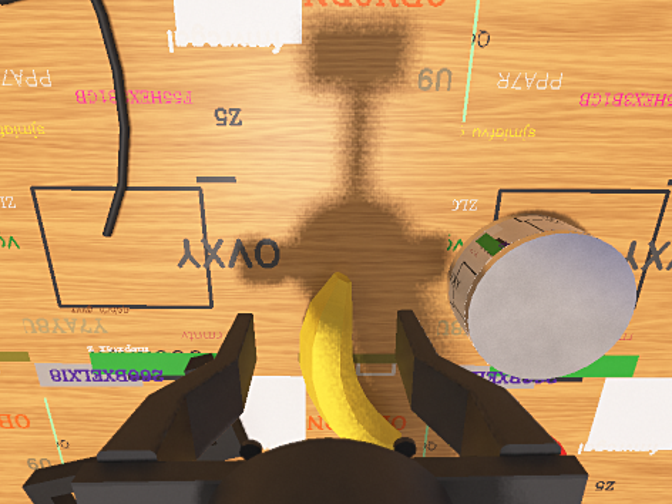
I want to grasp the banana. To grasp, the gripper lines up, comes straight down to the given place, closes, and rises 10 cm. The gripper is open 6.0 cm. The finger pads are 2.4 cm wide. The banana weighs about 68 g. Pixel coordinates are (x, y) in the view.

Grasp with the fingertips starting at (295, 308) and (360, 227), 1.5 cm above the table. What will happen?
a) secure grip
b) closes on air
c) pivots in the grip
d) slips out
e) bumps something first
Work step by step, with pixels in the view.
Way in: a finger hits the banana at (311, 322).
Answer: e
